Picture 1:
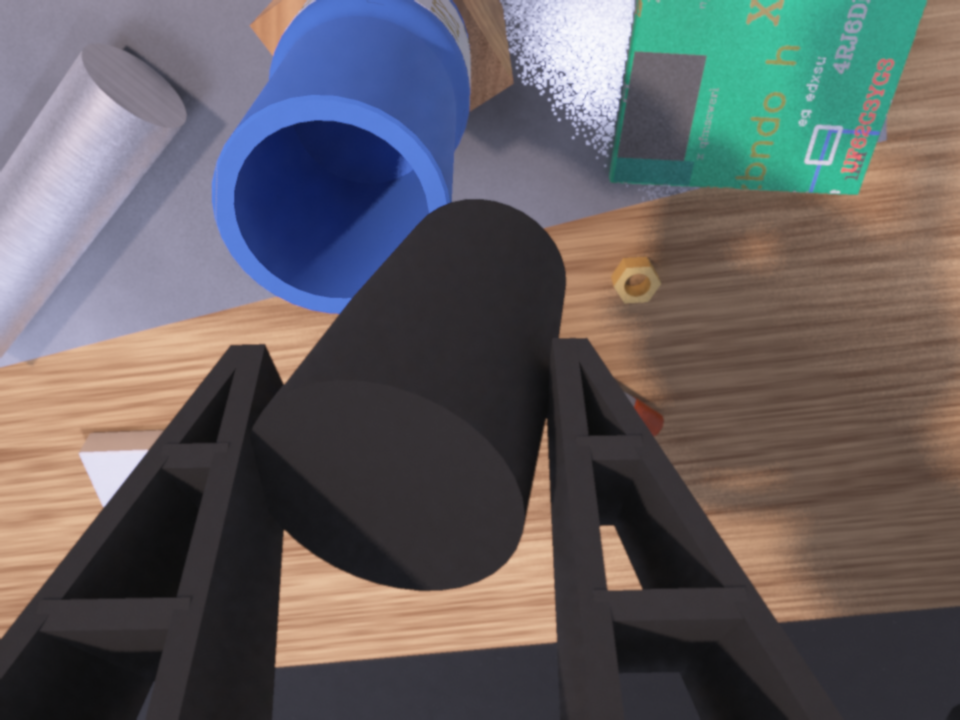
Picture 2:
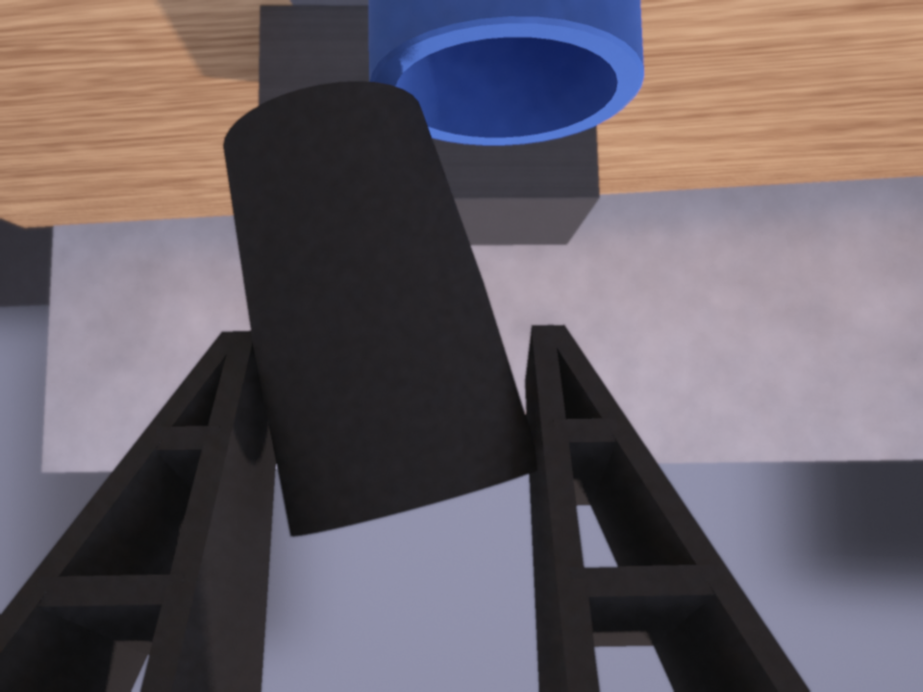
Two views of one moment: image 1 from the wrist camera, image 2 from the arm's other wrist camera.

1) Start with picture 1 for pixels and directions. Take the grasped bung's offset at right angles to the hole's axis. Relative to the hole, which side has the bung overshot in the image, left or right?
Right
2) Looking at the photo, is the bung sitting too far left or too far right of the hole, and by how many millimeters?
Too far right, 18.6 mm
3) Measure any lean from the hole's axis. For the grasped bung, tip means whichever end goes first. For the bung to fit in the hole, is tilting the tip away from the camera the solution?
Yes
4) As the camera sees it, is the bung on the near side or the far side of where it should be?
the far side
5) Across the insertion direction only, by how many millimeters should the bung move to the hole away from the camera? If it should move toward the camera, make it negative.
-1.6 mm
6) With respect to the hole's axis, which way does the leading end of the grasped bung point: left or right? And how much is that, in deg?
Right, 14 deg
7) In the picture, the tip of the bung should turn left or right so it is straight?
left
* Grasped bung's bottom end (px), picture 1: (483, 275)
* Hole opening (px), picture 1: (332, 215)
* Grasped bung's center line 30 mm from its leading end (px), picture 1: (405, 446)
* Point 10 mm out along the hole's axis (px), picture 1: (319, 255)
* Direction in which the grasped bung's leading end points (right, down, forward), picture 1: [0.23, -0.58, 0.78]
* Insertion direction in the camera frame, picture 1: [-0.01, -0.59, 0.81]
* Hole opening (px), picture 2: (505, 94)
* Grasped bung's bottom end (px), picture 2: (325, 134)
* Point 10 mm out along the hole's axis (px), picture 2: (508, 187)
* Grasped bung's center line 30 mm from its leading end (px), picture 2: (401, 435)
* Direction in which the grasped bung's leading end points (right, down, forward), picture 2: [-0.26, -0.96, 0.13]
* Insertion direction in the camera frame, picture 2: [-0.02, -0.99, 0.12]
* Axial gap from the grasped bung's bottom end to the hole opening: 6.1 mm
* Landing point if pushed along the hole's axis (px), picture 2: (325, 74)
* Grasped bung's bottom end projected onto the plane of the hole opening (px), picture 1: (483, 251)
